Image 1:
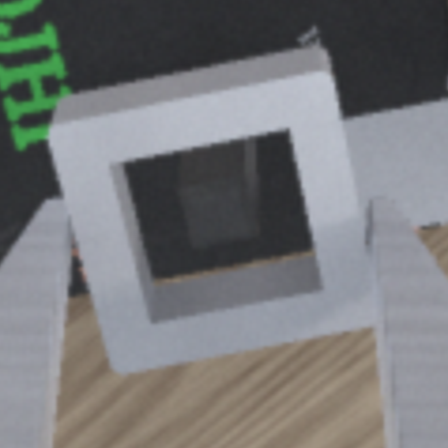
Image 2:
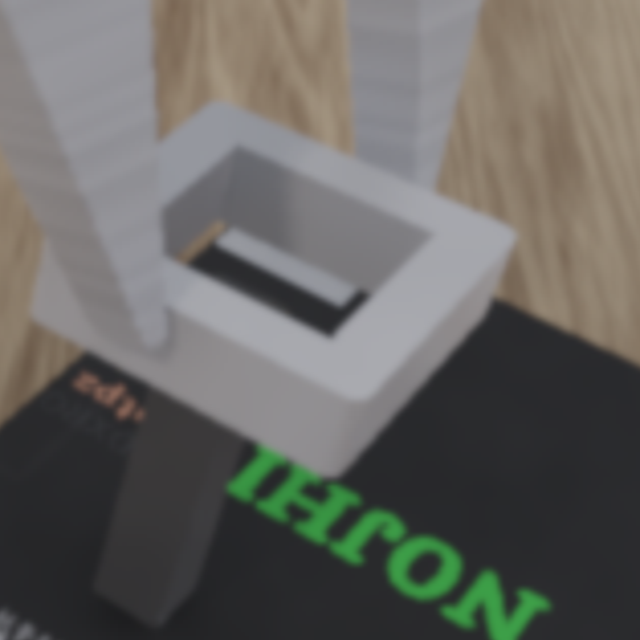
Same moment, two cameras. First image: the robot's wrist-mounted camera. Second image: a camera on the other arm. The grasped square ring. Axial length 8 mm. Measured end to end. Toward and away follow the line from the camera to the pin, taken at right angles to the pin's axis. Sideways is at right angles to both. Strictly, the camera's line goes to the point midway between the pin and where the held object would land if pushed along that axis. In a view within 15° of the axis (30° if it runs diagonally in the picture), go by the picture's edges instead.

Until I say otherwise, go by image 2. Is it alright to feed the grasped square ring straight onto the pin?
Yes. It's lined up and straight, so slide it straight on.

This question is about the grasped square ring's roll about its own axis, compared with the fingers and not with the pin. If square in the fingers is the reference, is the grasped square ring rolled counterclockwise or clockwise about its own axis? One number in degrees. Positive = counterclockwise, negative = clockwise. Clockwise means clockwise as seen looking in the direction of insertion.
12

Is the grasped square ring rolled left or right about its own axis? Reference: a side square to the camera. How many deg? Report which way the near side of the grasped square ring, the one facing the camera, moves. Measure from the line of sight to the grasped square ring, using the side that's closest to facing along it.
19 degrees left
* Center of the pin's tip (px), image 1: (218, 216)
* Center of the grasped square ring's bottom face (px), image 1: (218, 194)
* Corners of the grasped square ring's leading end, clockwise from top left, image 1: (53, 97), (325, 42), (373, 287), (118, 336)
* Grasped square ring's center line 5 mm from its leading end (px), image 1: (218, 215)
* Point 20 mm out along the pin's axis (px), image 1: (216, 305)
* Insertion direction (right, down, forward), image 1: [-0.02, -0.35, 0.94]
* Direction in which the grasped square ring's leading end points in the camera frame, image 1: [-0.03, -0.36, 0.93]
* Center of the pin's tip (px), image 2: (232, 300)
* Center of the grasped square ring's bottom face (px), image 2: (257, 313)
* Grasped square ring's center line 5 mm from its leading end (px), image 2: (271, 267)
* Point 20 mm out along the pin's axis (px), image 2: (294, 100)
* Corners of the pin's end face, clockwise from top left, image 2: (190, 300), (221, 273), (274, 300), (244, 328)
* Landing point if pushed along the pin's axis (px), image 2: (256, 317)
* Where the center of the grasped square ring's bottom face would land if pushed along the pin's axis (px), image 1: (218, 193)

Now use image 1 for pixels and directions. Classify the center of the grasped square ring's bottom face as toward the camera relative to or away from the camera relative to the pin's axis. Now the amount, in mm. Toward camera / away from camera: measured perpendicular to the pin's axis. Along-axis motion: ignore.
2.5 mm toward

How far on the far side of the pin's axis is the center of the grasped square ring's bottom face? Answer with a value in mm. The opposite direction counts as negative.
-2.5
